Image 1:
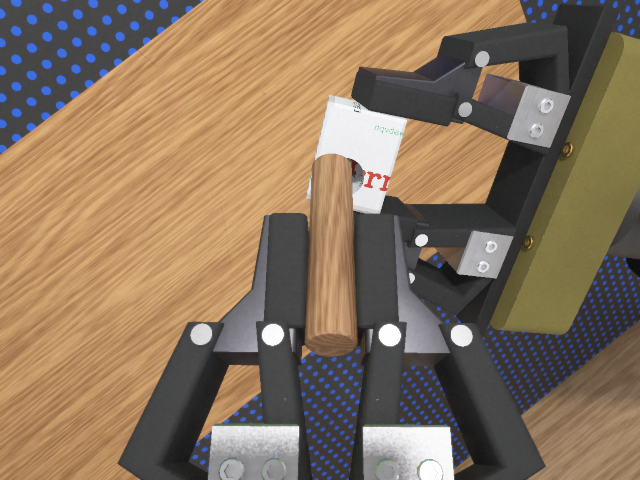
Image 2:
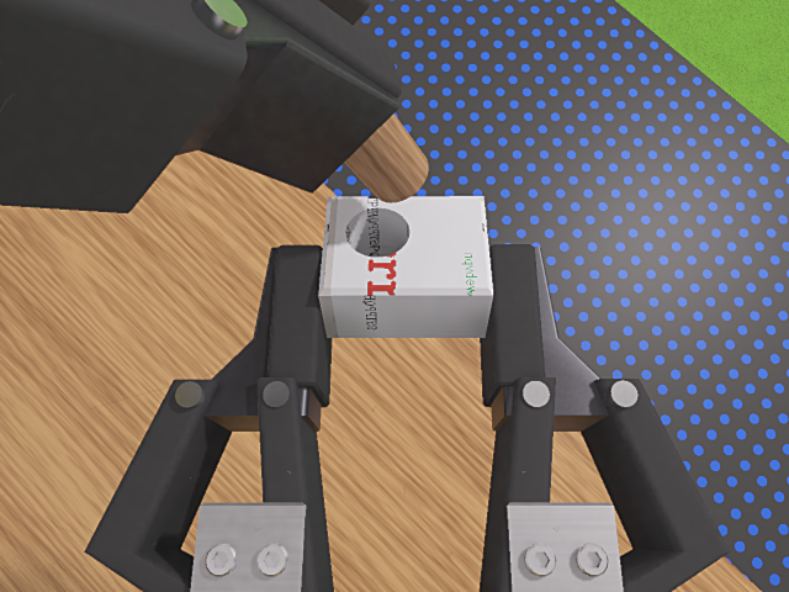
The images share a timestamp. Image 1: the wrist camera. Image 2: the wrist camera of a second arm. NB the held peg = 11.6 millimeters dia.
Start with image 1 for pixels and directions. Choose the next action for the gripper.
Swing the held peg's back end 27° to the near side, pivoting on its tip. Shift the held peg 3.8 mm right and 5.7 mm to the far side. Then push it straight in.
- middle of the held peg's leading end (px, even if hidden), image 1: (331, 167)
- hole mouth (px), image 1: (344, 177)
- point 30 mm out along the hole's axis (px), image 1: (345, 209)
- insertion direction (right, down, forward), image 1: [0.02, -0.38, 0.92]
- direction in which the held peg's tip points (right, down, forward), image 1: [0.01, -0.76, 0.65]
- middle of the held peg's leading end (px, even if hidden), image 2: (401, 177)
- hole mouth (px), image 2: (377, 231)
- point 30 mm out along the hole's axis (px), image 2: (370, 105)
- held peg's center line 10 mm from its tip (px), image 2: (375, 145)
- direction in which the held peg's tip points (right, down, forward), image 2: [0.45, 0.41, 0.79]
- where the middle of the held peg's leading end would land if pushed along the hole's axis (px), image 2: (401, 212)
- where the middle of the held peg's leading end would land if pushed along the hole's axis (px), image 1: (331, 159)

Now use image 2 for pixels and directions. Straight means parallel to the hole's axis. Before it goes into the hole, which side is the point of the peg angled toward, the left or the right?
It's angled toward the right.

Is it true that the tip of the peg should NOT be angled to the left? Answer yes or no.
no

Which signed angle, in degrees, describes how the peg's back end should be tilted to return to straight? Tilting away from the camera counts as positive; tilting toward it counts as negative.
+6°

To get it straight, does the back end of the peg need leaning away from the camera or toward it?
Away from the camera
